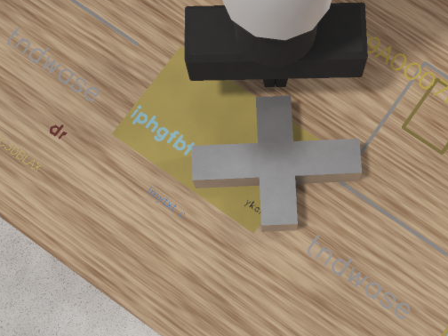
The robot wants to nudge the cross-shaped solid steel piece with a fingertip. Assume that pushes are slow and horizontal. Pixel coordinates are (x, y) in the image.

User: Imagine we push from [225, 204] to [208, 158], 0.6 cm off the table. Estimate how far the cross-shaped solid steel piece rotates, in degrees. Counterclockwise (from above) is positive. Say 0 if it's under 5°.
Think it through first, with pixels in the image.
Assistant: In the image, it goes mostly up.
The center of mass is at [276, 163].
The push's line passes left of the center of mass.
Pushing up, left of the center of mass, turns it clockwise.
Answer: -23
